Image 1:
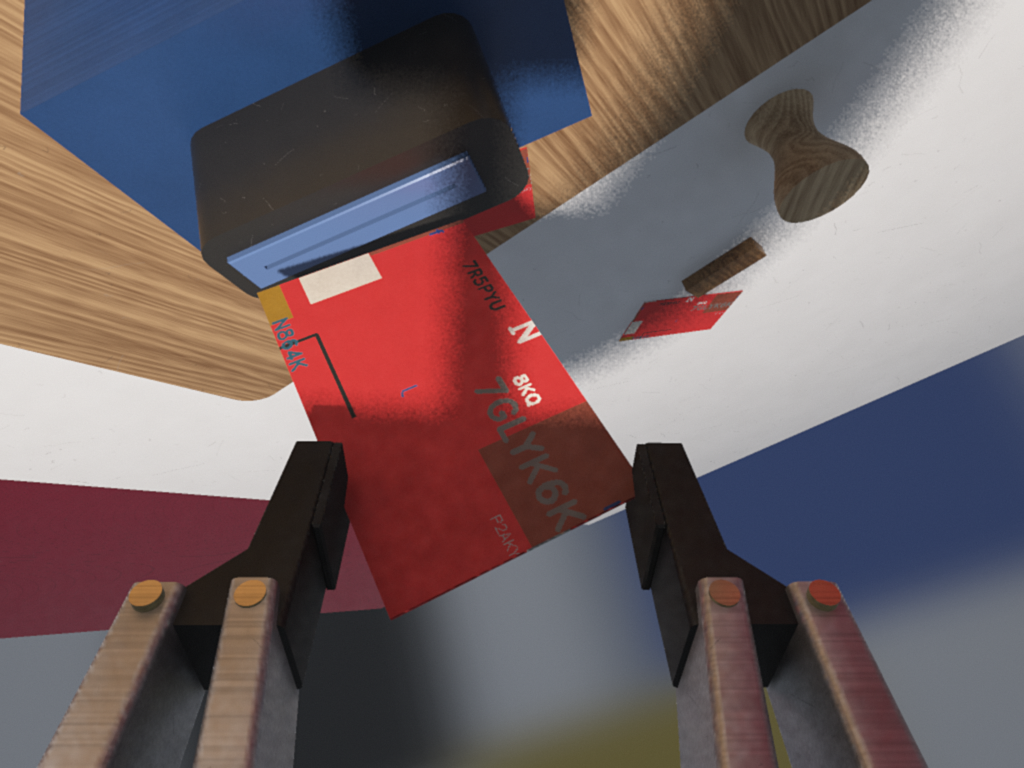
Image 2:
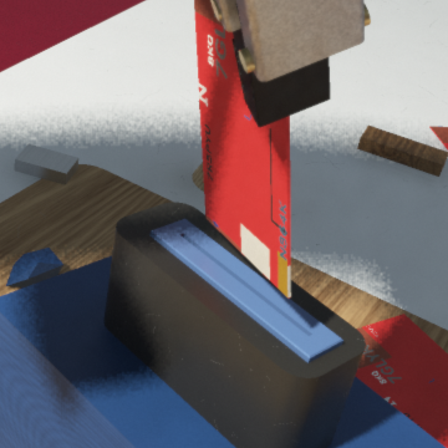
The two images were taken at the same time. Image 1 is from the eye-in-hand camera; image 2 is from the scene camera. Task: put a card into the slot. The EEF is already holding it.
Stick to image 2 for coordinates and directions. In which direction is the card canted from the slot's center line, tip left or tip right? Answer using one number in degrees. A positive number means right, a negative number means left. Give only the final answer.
13

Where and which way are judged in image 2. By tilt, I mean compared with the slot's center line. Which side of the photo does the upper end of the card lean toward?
The left.

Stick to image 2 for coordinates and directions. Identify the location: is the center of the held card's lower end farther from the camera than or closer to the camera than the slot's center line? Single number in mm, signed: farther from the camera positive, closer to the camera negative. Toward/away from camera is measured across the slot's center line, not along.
-1.0

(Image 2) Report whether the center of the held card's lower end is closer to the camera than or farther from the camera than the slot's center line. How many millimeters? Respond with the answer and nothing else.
1.0 mm closer

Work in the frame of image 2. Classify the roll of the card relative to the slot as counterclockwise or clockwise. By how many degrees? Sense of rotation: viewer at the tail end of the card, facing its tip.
19° clockwise

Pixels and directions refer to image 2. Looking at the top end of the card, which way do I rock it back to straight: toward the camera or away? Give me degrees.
Toward the camera, 5°

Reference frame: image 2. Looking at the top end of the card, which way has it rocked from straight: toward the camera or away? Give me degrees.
Away from the camera, 5°

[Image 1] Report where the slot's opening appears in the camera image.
[358, 227]

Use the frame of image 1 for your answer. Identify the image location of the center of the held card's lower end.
[363, 255]

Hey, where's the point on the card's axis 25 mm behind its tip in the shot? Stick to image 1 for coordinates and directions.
[401, 325]

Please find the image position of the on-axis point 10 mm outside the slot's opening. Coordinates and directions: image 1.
[365, 258]

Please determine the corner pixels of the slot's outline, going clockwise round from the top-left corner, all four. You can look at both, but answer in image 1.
[266, 265], [451, 184], [453, 188], [269, 268]

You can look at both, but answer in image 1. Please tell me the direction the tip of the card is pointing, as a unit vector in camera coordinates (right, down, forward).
[-0.46, -0.74, 0.50]

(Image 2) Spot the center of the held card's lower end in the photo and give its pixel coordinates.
[244, 254]

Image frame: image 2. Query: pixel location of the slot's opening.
[242, 282]

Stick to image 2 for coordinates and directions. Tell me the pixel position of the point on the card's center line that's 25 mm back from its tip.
[242, 173]

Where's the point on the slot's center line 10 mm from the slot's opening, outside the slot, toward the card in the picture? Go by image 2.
[249, 254]

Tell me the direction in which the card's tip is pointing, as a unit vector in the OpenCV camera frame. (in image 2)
[0.04, 0.87, 0.50]

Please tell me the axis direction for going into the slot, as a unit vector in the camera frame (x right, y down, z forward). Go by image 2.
[-0.17, 0.79, 0.59]

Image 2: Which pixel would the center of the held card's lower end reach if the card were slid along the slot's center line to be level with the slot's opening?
[238, 283]

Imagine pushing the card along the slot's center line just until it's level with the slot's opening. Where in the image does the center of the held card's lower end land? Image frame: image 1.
[356, 224]
